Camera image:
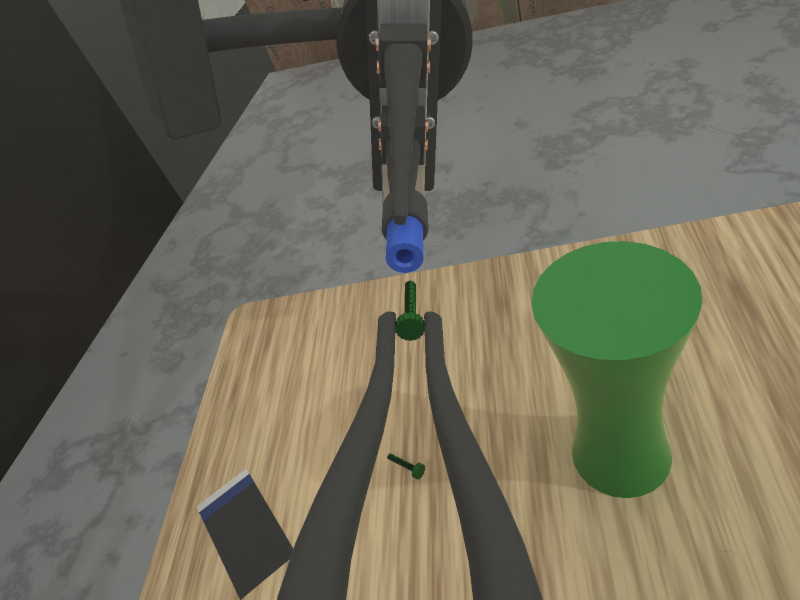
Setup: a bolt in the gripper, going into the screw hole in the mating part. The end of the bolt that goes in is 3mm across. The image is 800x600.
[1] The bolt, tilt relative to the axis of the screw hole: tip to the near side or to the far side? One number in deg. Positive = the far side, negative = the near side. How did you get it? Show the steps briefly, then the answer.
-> If it were straight, the bolt would be seen about 41° from end-on
It's seen about 36° from end-on
Its tail end leans 41 - 36 = 5° to the near side, so its tip points to the far side
Answer: 5

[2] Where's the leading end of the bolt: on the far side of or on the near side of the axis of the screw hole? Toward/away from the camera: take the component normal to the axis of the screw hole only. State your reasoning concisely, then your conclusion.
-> Tip at [410, 284], screw hole at [404, 258]
Gap along the axis ≈ 1.3 mm
Pushed straight in, it lands at [410, 281]
Its miss has a component of 23.2 px to the far side
Scale that way ≈ 2.94 px/mm
Offset = 23.2 / 2.94 = 7.9 mm
Answer: Far side

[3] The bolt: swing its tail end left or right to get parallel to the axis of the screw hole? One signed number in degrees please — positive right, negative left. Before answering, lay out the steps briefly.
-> Tip at [410, 284]
10 mm back along its center line: [410, 308]
If it were straight, that would be at [410, 310]
The difference has a component of 0.2 px left
At about 3.96 px/mm, that's 0.2 / 3.96 = 0.1 mm
Its tail end leans asin(0.1 / 10) = 1° that way, so its tip points right
Answer: 1

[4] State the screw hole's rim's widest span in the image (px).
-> 18

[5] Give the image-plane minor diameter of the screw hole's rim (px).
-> 14

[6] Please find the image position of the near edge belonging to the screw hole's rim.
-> [404, 251]

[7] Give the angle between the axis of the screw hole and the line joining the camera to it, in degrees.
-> 39

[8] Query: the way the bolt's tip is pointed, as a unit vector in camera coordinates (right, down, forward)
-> [0.02, -0.61, 0.79]
